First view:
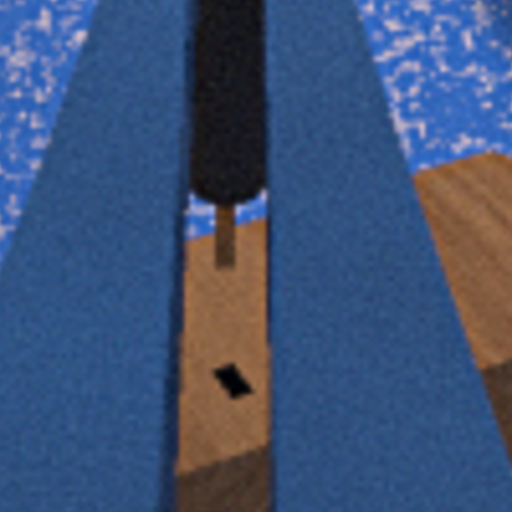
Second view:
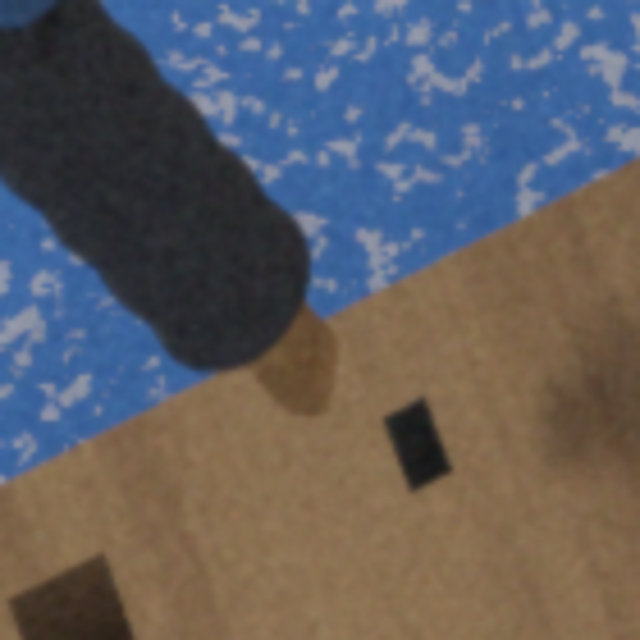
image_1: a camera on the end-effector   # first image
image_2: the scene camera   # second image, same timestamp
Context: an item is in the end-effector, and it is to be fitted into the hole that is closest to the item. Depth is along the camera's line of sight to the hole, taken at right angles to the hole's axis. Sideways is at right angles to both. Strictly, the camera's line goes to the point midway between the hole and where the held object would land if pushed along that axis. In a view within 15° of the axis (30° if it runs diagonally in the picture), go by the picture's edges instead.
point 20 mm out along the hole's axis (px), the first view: (232, 201)

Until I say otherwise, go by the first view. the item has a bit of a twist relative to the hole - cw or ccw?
cw

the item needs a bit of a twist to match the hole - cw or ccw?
ccw
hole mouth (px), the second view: (417, 444)

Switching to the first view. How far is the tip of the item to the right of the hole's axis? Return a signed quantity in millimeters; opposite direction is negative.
-0.7

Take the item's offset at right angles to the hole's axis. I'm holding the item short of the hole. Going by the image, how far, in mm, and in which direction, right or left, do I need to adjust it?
0.7 mm, right
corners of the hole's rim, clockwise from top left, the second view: (384, 418), (423, 399), (450, 470), (411, 490)

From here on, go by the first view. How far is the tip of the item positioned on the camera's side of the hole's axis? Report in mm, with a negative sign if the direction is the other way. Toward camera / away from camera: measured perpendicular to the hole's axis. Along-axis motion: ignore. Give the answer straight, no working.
-2.4

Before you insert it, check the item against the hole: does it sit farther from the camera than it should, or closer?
Farther

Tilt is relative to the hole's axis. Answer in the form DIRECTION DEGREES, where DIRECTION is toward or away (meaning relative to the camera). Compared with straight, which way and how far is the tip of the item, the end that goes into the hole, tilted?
away 3
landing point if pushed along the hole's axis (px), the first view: (225, 365)
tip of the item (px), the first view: (225, 257)
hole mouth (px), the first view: (232, 381)

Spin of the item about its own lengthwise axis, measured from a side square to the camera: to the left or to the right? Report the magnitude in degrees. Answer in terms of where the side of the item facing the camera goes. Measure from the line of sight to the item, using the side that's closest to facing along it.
Can't tell exactly from this view: somewhere between 38 degrees left and 5 degrees right. I'd look again from closer, or from another side.
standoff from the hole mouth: 12.3 mm
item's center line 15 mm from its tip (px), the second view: (171, 220)
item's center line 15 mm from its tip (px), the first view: (227, 123)
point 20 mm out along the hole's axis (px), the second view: (239, 262)
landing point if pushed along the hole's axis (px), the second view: (424, 487)
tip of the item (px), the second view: (318, 381)
